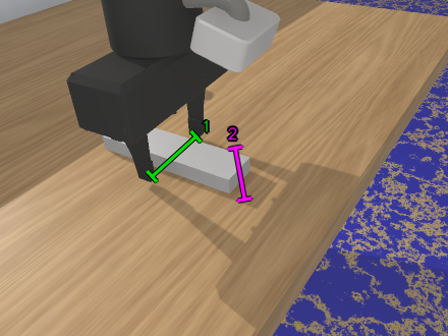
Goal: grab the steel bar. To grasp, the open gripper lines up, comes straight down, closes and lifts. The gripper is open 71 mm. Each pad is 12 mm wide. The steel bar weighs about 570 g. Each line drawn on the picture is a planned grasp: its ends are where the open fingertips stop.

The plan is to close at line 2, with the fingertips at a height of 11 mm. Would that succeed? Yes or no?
No
